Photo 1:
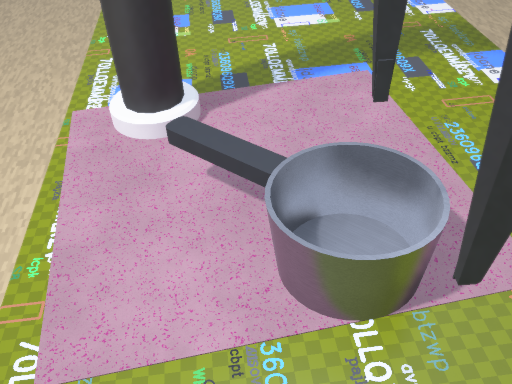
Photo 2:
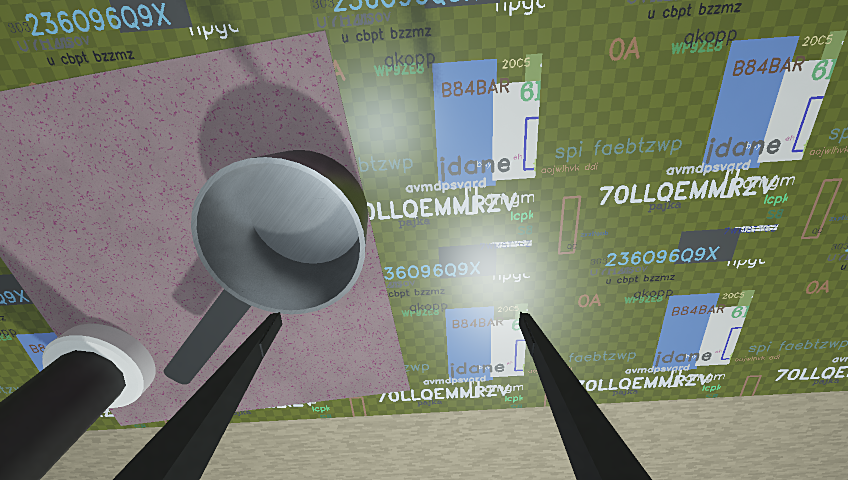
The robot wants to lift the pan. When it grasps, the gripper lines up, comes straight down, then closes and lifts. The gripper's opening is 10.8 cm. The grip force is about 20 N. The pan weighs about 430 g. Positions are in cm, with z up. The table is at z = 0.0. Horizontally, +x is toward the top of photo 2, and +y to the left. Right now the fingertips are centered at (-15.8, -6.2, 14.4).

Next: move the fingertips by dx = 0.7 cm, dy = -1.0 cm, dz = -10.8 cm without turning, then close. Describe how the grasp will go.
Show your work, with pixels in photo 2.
Open fingertips: (347, 219) and (497, 219)
Their height above the table: 3.7 cm
Way in: clear.
The fingers overlap it by 2.7 cm from their tips.
Width at the pads: 0.6 cm
Once gripped, the pads press on it about 10° from head-on.
Weight: about 430 g
Center of mass: (292, 229), 5.9 cm horizontally from the middle of where it's gripped
The pads can hold that.
Answer: It's held firmly, and lifts cleanly.

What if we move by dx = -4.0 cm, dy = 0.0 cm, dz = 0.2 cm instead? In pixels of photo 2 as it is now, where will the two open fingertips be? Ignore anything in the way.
(293, 388) and (511, 387)

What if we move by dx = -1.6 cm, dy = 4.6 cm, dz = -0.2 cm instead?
(192, 342) and (419, 342)

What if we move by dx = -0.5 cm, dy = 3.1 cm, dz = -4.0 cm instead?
(252, 282) and (445, 281)

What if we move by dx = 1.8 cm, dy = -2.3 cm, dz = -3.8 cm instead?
(346, 246) and (549, 246)
